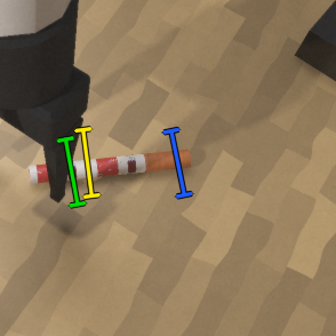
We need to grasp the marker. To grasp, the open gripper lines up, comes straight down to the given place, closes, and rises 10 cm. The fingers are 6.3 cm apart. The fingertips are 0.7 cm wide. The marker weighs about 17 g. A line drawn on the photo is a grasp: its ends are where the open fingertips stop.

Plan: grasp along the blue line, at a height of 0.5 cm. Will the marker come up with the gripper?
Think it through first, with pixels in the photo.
Open fingertips: [171, 131] and [184, 195]
Way in: clear.
The fingers overlap it by 1.1 cm from their tips.
Width at the pads: 1.5 cm
Once gripped, the pads press on it head-on.
Weight: about 17 g
Center of mass: [110, 166], 6.0 cm horizontally from the middle of where it's gripped
The pads can hold that.
Answer: Yes.
